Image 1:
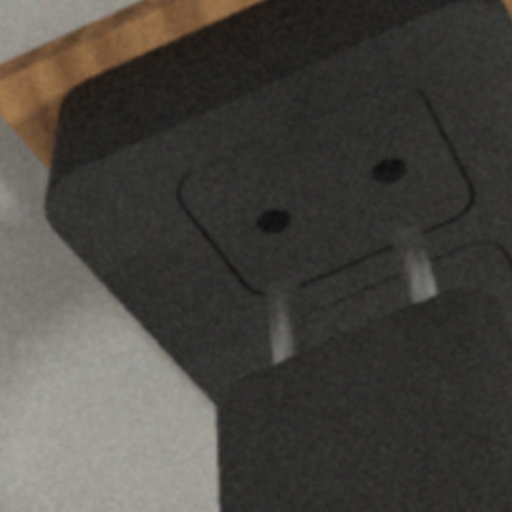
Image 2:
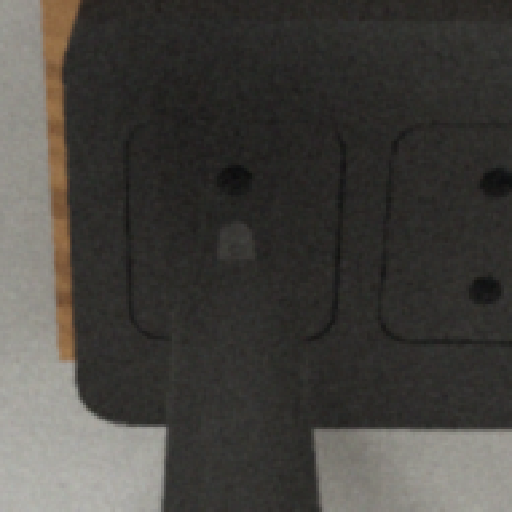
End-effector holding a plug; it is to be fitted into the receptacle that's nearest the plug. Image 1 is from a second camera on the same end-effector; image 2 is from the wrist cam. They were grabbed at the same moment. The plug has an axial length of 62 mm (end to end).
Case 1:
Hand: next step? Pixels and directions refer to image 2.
It's lined up and straight, so push it straight in.
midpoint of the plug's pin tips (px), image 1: (343, 260)
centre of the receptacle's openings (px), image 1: (331, 196)
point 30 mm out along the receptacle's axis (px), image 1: (364, 379)
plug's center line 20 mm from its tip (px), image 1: (367, 394)
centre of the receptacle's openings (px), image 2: (234, 235)
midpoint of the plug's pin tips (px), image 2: (234, 292)
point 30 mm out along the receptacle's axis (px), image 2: (235, 401)
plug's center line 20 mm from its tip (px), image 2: (236, 413)
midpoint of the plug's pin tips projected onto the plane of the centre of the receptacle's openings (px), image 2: (234, 234)
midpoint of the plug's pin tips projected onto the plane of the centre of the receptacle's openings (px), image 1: (332, 195)
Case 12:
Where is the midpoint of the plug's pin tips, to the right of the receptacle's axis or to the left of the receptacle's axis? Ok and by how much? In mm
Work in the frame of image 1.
0.1 mm right
